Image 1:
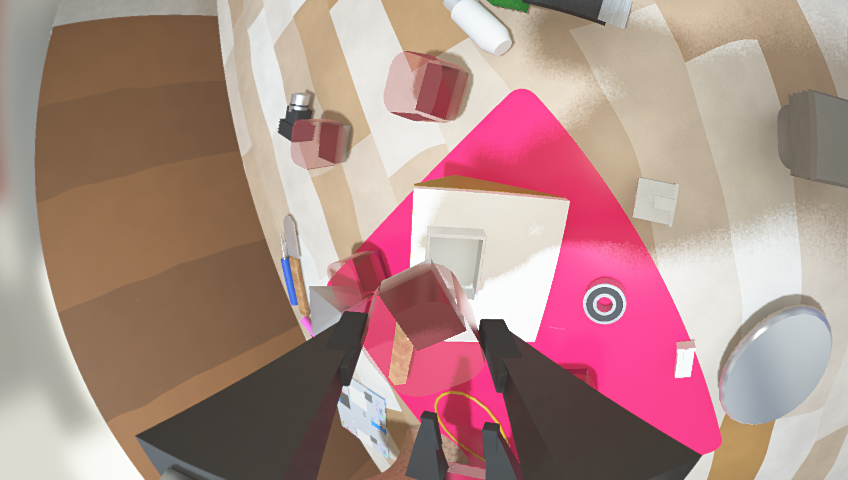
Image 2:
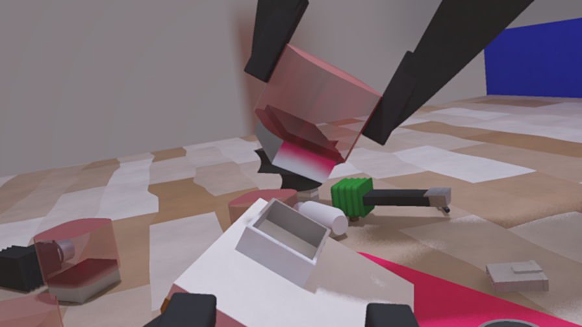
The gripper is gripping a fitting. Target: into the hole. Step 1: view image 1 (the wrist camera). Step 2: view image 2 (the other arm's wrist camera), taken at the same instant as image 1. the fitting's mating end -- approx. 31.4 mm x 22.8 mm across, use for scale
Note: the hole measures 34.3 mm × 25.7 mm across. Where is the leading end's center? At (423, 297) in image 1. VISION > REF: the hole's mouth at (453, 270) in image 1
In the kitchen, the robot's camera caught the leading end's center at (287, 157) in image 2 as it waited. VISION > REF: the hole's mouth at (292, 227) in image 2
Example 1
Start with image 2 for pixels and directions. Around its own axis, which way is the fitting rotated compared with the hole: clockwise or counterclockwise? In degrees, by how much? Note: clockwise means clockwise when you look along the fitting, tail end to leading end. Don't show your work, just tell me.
31° counterclockwise
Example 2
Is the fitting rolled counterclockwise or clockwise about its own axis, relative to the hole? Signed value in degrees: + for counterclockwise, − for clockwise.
+31
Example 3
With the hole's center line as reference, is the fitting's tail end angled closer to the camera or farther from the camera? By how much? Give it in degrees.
2° farther
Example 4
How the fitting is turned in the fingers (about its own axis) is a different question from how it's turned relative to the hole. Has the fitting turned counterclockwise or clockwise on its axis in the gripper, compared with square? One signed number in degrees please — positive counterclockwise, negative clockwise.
+31
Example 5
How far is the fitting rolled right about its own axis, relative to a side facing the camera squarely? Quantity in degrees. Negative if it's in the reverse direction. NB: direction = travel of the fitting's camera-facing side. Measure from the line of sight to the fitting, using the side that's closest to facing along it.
+25
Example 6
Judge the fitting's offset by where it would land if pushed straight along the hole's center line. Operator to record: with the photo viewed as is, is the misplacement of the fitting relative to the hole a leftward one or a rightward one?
Leftward
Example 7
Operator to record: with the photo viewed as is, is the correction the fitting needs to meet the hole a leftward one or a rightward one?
Rightward
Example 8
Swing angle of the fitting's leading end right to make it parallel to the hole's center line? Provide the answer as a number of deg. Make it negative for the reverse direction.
+1
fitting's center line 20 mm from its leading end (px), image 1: (423, 324)
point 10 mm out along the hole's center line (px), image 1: (455, 279)
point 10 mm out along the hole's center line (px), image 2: (303, 207)
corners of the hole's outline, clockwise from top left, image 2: (275, 199), (327, 229), (312, 260), (251, 226)
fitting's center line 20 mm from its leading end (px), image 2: (311, 112)
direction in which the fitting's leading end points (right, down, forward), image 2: [-0.45, 0.85, 0.26]
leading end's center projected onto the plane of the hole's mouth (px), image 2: (260, 210)
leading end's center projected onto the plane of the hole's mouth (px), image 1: (424, 270)
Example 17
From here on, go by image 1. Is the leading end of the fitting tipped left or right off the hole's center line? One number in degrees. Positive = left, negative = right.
+1
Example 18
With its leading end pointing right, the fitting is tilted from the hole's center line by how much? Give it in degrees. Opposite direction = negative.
-1
